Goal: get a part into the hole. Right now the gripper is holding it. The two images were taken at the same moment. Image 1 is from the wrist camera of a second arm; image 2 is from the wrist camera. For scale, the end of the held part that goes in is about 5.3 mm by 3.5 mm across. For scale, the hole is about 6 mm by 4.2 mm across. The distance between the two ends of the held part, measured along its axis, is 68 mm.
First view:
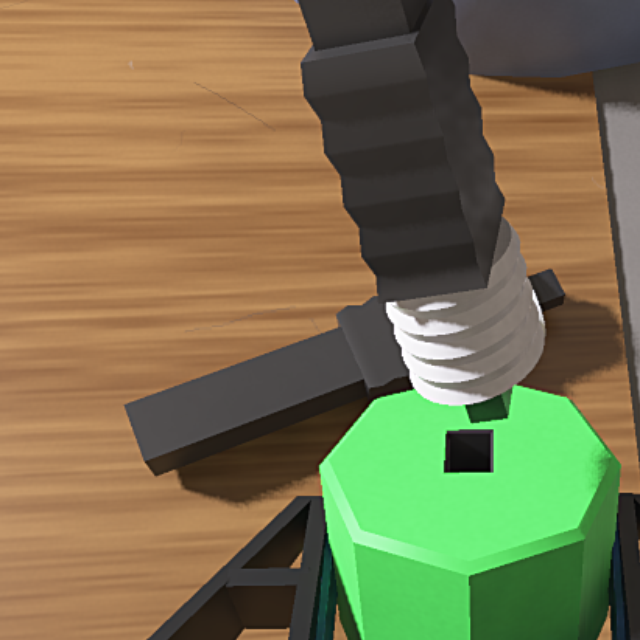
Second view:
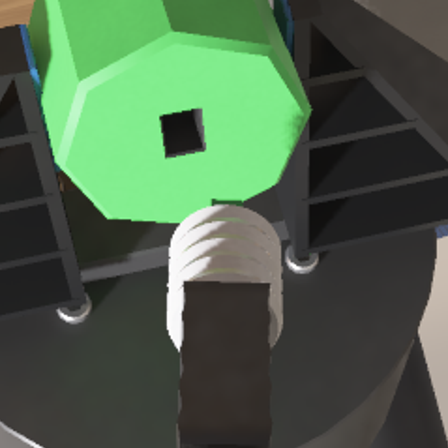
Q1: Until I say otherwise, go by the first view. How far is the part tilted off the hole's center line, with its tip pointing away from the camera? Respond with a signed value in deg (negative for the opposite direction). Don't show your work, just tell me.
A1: -2
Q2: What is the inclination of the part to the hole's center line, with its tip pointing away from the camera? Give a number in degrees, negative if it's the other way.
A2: -2
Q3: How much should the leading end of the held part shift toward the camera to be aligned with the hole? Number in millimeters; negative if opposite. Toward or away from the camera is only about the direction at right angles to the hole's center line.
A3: -4
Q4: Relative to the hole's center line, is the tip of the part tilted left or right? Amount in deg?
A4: Right, 13°
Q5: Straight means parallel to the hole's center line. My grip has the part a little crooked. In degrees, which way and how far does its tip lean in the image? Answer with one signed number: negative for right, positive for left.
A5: -13°
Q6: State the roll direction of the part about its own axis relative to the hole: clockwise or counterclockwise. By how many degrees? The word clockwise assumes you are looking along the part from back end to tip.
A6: Clockwise, 6°
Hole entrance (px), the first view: [469, 450]
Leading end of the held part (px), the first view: [493, 404]
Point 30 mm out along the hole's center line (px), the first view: [462, 170]
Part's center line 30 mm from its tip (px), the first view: [396, 86]
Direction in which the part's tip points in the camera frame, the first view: [0.19, 0.79, 0.58]
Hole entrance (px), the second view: [183, 133]
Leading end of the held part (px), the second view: [226, 215]
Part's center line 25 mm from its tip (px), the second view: [223, 399]
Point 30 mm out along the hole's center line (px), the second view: [247, 341]
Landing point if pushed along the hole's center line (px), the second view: [207, 157]
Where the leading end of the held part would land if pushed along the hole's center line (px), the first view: [493, 480]
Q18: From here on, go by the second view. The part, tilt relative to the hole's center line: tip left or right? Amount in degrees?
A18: Right, 13°
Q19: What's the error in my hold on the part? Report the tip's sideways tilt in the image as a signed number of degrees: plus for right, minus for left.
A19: 13°
